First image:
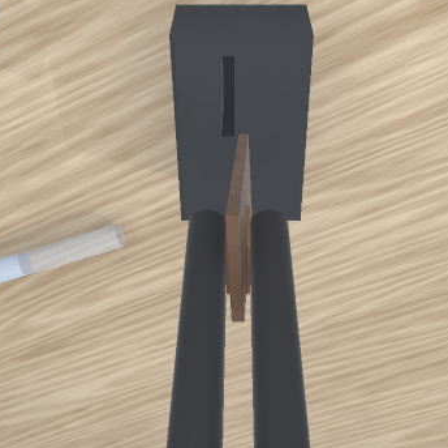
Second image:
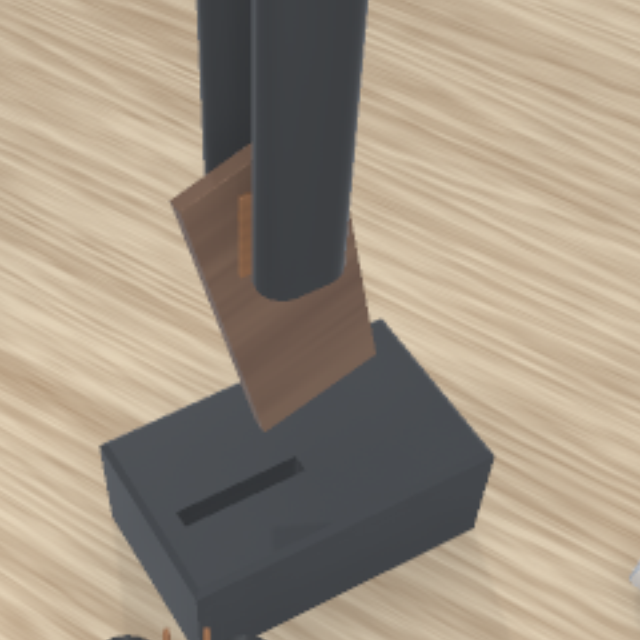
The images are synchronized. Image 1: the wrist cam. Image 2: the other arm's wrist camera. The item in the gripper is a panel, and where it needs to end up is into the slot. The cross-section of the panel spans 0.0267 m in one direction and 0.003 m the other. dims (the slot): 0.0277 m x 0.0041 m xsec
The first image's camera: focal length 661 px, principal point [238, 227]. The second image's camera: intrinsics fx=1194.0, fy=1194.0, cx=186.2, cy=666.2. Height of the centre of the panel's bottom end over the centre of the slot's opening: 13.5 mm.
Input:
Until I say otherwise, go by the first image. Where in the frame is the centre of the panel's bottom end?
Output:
[245, 174]

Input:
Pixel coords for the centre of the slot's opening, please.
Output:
[227, 97]

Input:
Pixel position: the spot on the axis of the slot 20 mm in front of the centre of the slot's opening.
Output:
[226, 128]

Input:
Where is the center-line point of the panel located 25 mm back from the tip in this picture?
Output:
[242, 203]

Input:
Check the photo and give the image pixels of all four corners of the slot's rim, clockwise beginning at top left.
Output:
[220, 55], [234, 55], [234, 136], [222, 136]

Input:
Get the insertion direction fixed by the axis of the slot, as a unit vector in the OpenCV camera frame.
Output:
[0.00, -0.61, 0.79]

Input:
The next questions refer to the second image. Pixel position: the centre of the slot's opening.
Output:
[241, 491]

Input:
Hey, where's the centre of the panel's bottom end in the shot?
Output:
[315, 388]

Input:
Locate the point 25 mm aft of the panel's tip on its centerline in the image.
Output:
[295, 316]

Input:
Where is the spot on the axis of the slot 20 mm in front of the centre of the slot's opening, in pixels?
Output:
[240, 428]

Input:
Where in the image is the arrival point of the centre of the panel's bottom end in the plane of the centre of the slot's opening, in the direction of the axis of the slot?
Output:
[312, 431]

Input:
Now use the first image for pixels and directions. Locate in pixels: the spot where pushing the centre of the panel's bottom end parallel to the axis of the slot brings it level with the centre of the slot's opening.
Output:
[245, 152]

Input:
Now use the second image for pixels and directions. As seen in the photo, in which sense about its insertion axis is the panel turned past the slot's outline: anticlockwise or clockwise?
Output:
anticlockwise

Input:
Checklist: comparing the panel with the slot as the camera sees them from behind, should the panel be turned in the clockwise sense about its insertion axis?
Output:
Yes

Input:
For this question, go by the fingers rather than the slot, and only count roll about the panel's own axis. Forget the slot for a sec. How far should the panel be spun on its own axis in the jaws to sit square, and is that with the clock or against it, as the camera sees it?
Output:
2.8 degrees with the clock

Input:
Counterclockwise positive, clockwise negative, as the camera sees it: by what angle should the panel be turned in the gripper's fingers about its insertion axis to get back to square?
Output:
-2.8°

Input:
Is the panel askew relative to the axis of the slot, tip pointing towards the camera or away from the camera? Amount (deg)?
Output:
9.7° away

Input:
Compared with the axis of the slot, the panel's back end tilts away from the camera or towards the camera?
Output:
Towards

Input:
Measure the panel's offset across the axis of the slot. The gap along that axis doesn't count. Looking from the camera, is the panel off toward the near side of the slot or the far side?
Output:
Far side

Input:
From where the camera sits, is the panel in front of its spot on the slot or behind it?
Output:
behind

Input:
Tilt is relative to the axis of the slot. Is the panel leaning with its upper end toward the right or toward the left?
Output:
Its upper end is leaning toward the left.

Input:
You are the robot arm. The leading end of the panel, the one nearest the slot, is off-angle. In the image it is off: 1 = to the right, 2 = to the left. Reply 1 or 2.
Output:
1

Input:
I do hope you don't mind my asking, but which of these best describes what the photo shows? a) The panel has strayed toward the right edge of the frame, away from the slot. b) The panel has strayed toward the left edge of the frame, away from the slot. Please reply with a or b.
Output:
a

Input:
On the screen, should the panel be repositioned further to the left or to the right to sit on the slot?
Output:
It should be repositioned further to the left.
